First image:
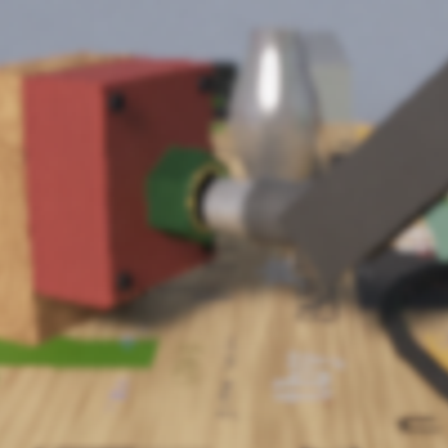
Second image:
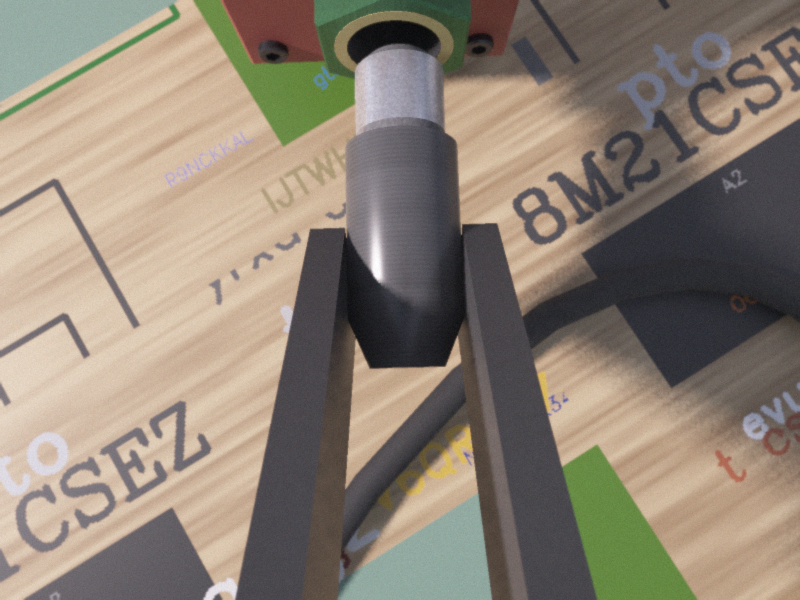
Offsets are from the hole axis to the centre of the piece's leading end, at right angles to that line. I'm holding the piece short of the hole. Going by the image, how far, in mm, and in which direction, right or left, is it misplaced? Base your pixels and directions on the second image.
0.7 mm, right

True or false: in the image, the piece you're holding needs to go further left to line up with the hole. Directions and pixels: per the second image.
True

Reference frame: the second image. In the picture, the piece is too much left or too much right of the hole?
Too much right

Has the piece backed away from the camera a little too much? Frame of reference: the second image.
Yes

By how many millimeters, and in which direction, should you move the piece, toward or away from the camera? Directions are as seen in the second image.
1.6 mm toward the camera
